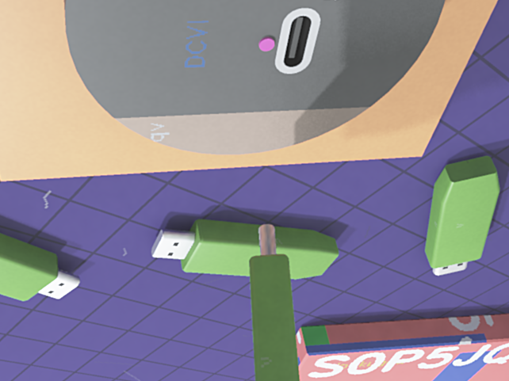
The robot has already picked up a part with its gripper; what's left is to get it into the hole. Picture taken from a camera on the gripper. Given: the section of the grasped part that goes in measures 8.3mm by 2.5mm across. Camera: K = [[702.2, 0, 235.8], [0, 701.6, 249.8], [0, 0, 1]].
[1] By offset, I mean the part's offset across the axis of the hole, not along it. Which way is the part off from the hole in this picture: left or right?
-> left
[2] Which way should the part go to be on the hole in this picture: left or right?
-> right
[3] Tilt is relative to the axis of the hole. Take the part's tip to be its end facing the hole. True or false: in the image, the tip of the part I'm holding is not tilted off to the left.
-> True
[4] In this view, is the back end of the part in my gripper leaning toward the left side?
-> Yes
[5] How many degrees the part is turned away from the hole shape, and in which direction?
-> 10° counterclockwise
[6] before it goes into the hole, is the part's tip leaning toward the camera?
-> no
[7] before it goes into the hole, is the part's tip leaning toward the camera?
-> no
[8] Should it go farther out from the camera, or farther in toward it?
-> Farther in toward the camera, 30 mm.
